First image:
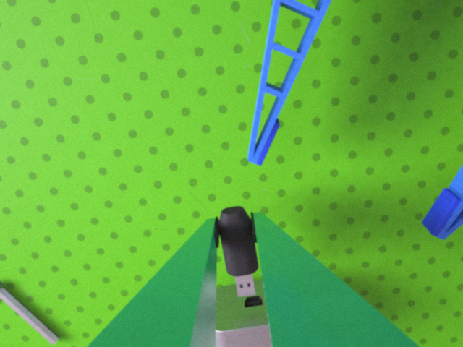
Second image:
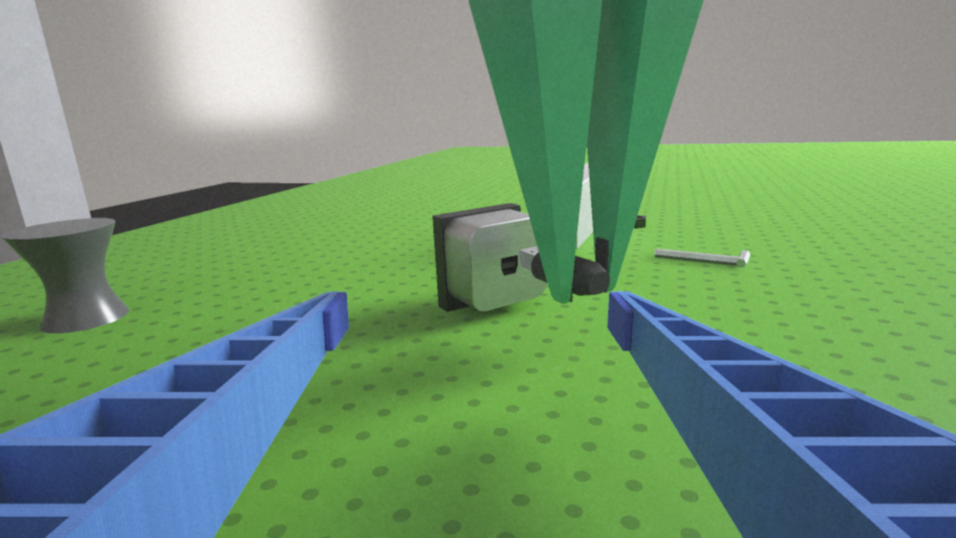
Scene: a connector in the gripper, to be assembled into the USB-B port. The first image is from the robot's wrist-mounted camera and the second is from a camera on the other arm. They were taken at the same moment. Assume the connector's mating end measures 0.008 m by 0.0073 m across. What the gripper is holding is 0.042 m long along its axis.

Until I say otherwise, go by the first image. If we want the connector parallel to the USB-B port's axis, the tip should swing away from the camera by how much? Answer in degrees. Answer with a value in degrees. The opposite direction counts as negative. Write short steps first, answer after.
If it were straight, the connector would be seen about 56° from end-on
It's seen about 56° from end-on
Its tail end leans 56 - 56 = 0°
Answer: 0
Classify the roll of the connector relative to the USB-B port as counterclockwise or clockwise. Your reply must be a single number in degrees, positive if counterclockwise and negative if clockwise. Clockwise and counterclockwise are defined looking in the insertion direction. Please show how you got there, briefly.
Across its tip, its midline runs from (238, 292) to (255, 290)
Matched to the USB-B port, that would run from (238, 292) to (255, 290)
So it's rolled about 0°
Answer: 0
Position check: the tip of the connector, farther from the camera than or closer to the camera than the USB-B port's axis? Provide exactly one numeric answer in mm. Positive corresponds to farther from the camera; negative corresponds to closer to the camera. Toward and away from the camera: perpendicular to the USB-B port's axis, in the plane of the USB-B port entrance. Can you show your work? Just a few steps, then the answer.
The first image: tip at (246, 291), USB-B port at (253, 301)
The second image: tip at (527, 256), USB-B port at (509, 265)
Let g be the gap along the axis, d the offset away from the first image's camera, and s the offset to the right in the first image
s ≈ -2.2 mm
In the first image it looks 4.8 mm out along the axis: 0.82 g + 0.58 d = 4.8
In the second image it looks -5.9 mm across the axis (down is positive): 0.85 d + 0.53 s = -5.9
Solving: g = 9.8 mm, d = -5.6 mm
Answer: -5.6
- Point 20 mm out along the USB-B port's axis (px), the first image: (246, 265)
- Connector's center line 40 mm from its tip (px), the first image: (233, 213)
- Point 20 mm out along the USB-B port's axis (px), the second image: (539, 277)
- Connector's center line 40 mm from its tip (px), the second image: (596, 282)
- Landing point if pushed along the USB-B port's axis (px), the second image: (513, 251)
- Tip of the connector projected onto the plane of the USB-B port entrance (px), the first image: (250, 309)
